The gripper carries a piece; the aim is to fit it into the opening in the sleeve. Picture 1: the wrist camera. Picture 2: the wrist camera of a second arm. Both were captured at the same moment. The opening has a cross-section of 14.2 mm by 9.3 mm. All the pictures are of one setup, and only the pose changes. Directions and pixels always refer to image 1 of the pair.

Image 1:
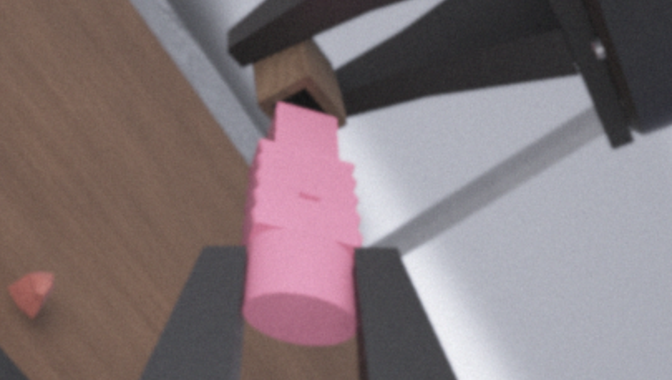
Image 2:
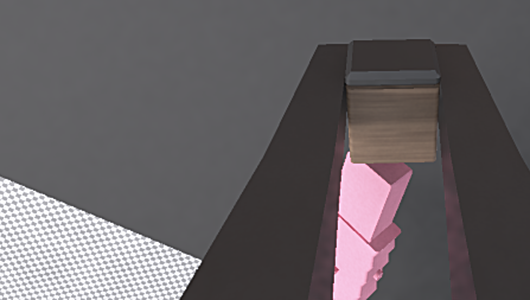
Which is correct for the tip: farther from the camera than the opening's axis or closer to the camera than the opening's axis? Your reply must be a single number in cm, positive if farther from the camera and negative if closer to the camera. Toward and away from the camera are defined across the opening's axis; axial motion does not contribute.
-0.26
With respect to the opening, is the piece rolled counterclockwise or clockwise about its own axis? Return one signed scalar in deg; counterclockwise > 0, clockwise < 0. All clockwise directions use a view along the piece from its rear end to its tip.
41
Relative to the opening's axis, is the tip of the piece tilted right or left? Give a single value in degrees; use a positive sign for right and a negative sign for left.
5
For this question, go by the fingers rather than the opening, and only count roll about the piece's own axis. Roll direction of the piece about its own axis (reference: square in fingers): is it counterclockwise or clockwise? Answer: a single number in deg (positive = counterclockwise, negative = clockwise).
-17
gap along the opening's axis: 0.63 cm

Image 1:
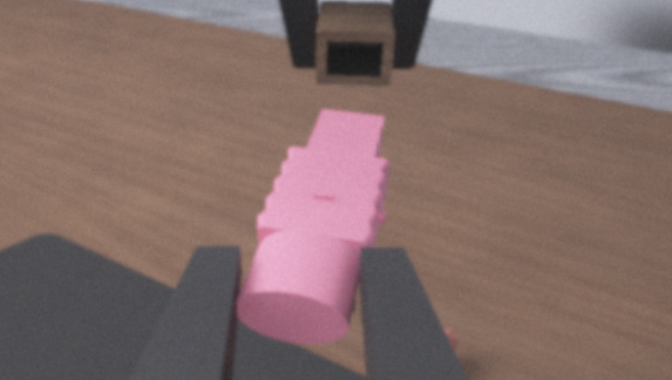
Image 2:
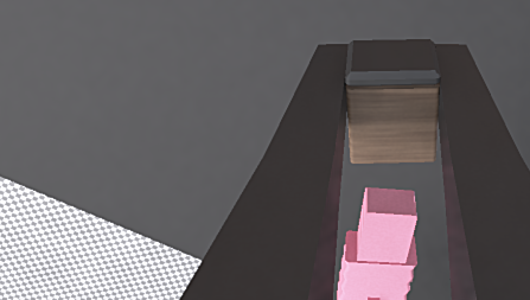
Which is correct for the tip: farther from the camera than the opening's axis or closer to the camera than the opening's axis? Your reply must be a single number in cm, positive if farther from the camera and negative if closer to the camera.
0.53
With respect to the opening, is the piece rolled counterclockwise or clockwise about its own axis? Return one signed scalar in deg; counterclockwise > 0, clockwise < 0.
-1
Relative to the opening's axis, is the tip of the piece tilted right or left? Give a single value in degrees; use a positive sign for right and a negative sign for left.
9
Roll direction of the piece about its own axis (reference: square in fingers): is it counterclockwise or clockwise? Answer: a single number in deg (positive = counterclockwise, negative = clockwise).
-1
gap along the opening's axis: 2.69 cm

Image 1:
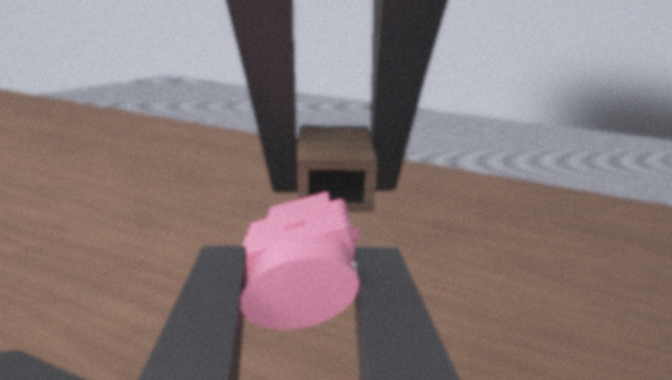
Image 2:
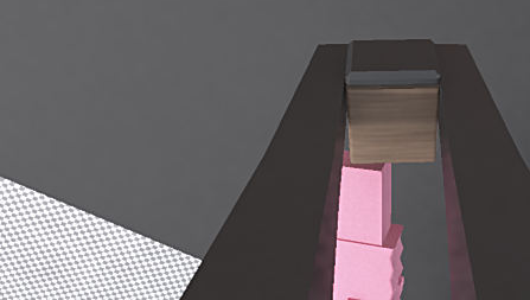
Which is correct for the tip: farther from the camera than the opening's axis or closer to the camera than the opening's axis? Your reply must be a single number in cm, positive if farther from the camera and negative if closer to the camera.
0.29
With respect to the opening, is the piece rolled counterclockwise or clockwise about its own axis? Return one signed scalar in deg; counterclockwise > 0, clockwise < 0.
16
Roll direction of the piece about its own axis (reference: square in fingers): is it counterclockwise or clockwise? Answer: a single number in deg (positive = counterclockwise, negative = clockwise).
16
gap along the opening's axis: 0.96 cm

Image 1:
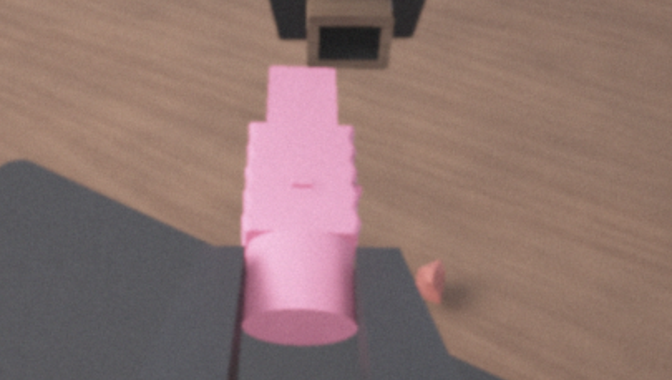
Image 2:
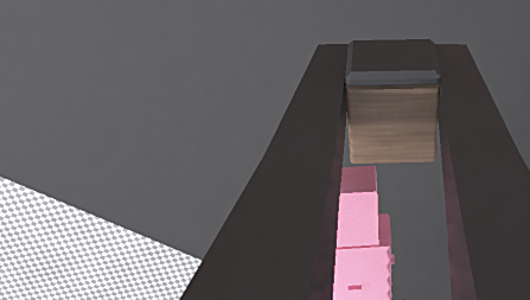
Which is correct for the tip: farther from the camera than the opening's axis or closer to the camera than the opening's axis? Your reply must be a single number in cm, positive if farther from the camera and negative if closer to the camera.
0.03
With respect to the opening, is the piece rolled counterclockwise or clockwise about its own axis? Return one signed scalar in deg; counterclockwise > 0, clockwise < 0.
-2
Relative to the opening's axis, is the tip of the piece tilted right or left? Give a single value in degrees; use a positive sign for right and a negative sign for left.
0
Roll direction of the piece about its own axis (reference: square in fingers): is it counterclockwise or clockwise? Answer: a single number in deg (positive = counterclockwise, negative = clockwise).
-2
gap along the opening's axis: 1.36 cm

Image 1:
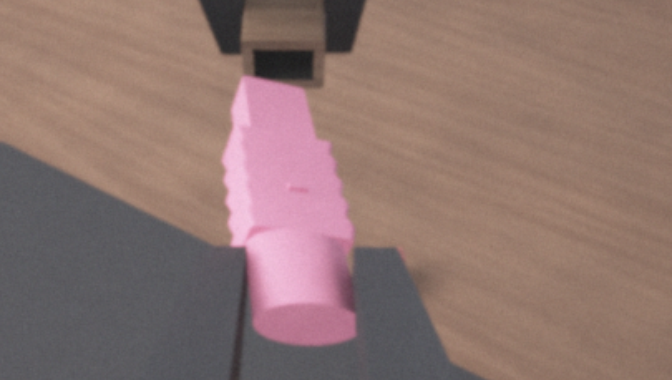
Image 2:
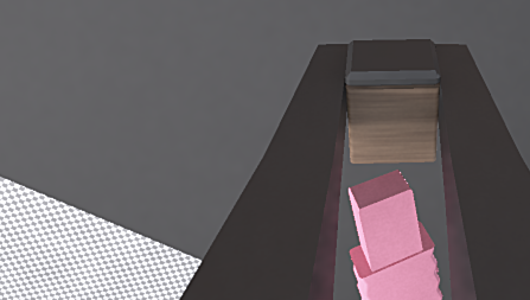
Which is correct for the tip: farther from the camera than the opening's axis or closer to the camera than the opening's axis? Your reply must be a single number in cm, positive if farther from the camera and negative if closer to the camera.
-0.20
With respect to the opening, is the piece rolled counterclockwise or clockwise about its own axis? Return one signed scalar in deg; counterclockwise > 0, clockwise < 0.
-20
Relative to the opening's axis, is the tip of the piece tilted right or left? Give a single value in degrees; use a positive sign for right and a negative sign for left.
-8
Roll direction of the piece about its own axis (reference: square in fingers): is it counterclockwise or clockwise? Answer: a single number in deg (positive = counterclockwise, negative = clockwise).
-19
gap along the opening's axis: 1.35 cm
